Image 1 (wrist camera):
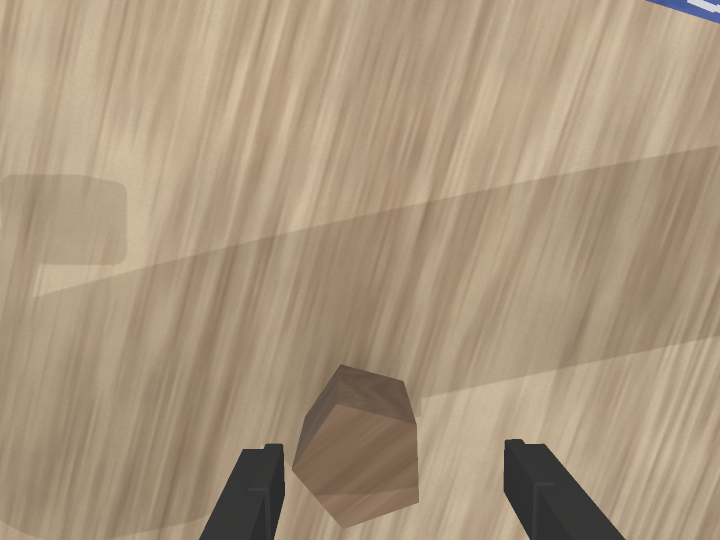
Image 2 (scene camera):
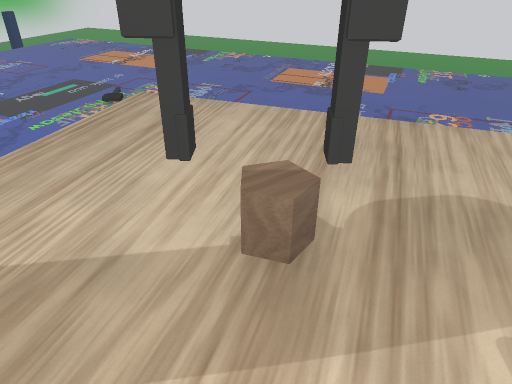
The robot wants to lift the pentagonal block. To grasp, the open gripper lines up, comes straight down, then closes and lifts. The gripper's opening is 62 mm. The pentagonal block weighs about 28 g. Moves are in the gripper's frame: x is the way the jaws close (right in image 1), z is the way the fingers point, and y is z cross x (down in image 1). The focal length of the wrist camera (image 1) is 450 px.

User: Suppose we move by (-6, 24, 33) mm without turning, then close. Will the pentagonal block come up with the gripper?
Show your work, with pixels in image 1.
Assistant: Open fingertips: (284, 482) and (455, 479)
Their height above the table: 23 mm
Way in: clear.
The fingers overlap it by 16 mm from their tips.
Width at the pads: 35 mm
Once gripped, the pads press on it about 20° from head-on.
Weight: about 28 g
Center of mass: (360, 437), 15 mm horizontally from the middle of where it's gripped
The pads can hold that.
Answer: Yes.
